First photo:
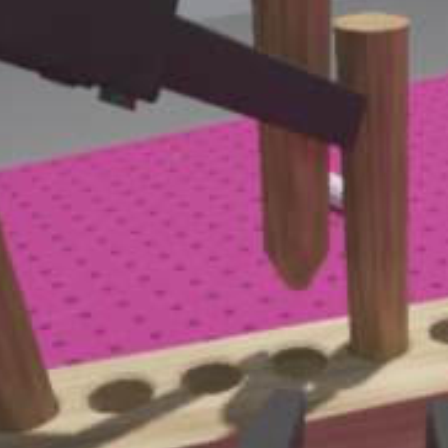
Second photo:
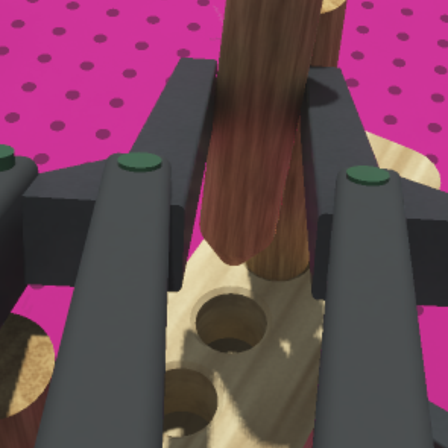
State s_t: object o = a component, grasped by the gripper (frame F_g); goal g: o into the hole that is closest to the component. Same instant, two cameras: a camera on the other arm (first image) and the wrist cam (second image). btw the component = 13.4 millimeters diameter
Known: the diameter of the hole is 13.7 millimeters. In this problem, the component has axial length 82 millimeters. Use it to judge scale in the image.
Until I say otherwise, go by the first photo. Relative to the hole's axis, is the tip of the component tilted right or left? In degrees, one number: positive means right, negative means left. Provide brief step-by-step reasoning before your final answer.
Tip at (297, 284)
50 mm back along its center line: (291, 23)
If it were straight, that would be at (273, 21)
The difference has a component of 17.5 px right
At about 5.82 px/mm, that's 17.5 / 5.82 = 3.0 mm
Its top leans asin(3.0 / 50) = 3° that way, so its tip points left
Answer: -3

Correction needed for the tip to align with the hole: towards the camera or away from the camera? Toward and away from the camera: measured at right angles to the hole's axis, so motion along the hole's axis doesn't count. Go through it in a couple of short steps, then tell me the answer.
The first photo: tip at (297, 284), hole at (297, 358)
The second photo: tip at (233, 255), hole at (231, 319)
Let g be the gap along the axis, d the offset away from the first photo's camera, and s the offset to the right in the first photo
s ≈ 1.6 mm
In the first photo it looks 15.3 mm out along the axis: 0.85 g + 0.52 d = 15.3
In the second photo it looks -0.4 mm across the axis (right is positive): -0.79 d + 0.61 s = -0.4
Solving: g = 16.9 mm, d = 1.7 mm
Answer: Towards

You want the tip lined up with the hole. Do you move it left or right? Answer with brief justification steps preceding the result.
Tip at (297, 284), hole at (297, 358)
Gap along the axis ≈ 16.9 mm
Pushed straight in, it lands at (303, 354)
Its miss has a component of 7.2 px right
Scale that way ≈ 4.53 px/mm
Offset = 7.2 / 4.53 = 1.6 mm
Answer: Left

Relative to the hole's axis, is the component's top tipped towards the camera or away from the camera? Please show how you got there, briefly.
Tip at (297, 284)
50 mm back along its center line: (291, 23)
If it were straight, that would be at (273, 21)
The difference has a component of 2.4 px towards the camera
At about 1.32 px/mm, that's 2.4 / 1.32 = 1.8 mm
Its top leans asin(1.8 / 50) = 2° that way, so its tip points away from the camera
Answer: Towards

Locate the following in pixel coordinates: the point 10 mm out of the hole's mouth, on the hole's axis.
(293, 318)

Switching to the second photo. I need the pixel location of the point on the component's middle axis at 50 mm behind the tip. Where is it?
(268, 36)

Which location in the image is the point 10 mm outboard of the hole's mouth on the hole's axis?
(233, 288)

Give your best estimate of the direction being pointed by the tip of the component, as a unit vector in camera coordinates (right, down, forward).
[-0.15, 0.70, 0.70]

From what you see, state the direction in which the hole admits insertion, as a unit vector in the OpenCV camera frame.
[-0.08, 0.69, 0.72]

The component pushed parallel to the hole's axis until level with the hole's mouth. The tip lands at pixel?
(229, 309)
